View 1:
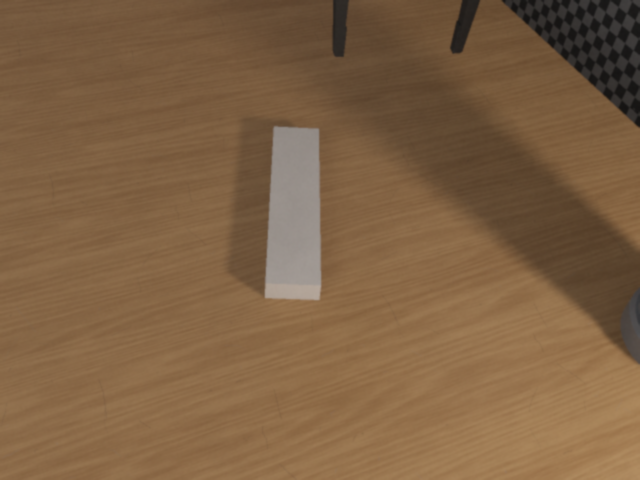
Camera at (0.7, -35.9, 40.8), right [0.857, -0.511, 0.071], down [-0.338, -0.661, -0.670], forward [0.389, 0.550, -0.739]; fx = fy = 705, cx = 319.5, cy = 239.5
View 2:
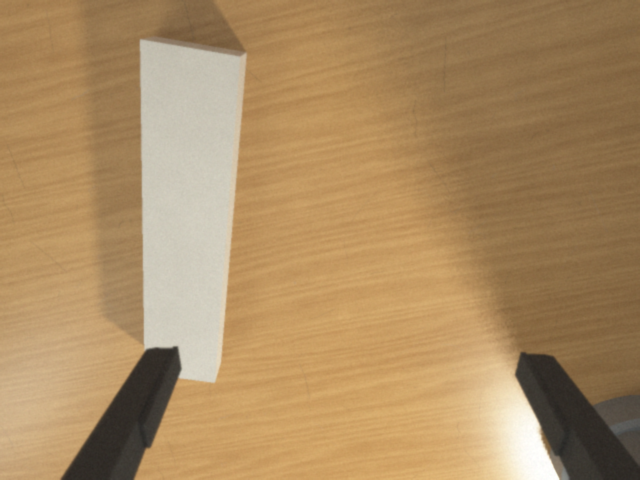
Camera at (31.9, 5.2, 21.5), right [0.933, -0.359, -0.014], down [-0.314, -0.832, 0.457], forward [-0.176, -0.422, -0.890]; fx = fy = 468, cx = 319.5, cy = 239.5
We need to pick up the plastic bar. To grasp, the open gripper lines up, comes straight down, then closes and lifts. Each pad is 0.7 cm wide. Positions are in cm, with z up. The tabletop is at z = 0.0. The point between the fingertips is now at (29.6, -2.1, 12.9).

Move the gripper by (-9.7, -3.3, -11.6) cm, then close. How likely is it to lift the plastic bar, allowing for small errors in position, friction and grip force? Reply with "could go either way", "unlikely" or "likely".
likely
